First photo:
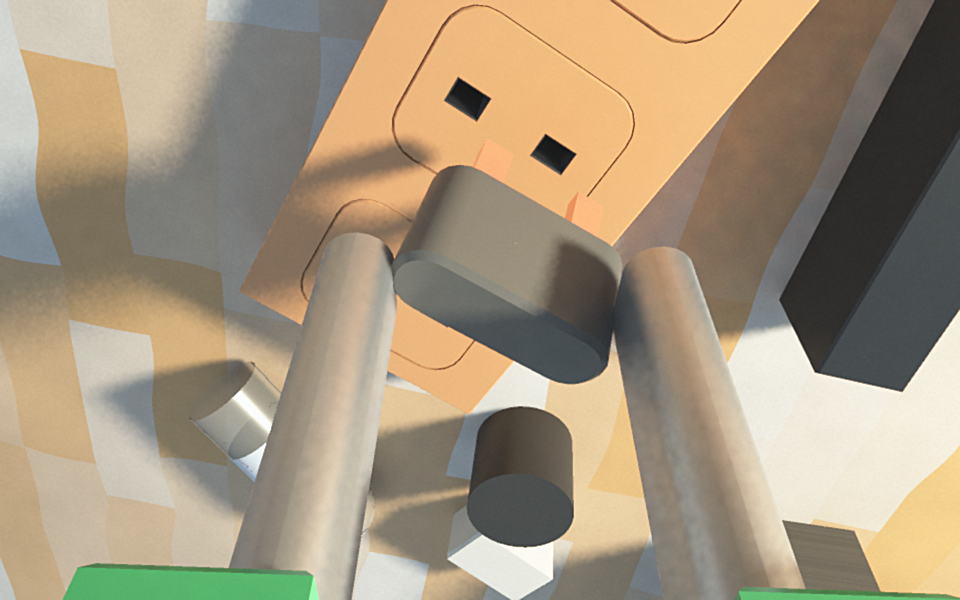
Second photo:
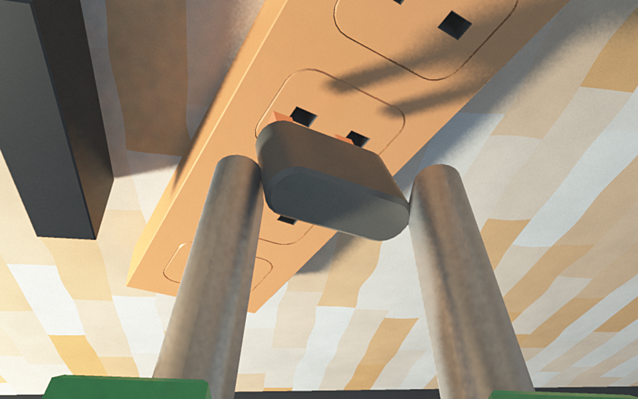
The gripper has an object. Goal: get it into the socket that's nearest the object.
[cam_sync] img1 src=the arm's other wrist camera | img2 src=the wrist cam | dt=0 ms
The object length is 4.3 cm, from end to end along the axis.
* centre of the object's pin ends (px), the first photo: (541, 178)
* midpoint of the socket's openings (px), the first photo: (511, 127)
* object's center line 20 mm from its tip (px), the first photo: (523, 238)
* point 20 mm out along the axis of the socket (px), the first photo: (504, 161)
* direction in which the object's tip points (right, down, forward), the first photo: [0.23, -0.69, 0.68]
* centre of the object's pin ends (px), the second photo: (310, 130)
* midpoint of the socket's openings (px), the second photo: (330, 129)
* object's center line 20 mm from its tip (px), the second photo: (324, 162)
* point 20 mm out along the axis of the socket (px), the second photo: (335, 170)
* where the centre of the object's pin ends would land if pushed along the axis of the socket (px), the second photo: (309, 112)
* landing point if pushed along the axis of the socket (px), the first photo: (542, 162)

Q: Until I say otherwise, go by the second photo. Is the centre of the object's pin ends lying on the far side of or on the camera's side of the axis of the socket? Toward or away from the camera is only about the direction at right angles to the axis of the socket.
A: camera's side

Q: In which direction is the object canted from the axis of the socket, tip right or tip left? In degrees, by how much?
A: 9° left

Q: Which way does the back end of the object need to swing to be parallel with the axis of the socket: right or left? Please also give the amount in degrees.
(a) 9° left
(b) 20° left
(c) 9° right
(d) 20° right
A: a

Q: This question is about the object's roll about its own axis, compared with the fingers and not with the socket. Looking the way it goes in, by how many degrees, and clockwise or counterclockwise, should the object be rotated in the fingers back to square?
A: It should be rotated 24° counterclockwise back to square.

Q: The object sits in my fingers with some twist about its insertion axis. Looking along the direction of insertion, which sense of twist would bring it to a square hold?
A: Counterclockwise

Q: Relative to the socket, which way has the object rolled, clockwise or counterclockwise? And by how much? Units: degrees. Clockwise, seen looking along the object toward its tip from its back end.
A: 3° counterclockwise

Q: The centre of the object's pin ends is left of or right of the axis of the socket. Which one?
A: left

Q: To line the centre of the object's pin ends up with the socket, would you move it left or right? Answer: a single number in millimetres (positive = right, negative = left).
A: +6.5

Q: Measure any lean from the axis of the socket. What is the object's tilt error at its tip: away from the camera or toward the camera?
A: The tip is off by 12° away from the camera.
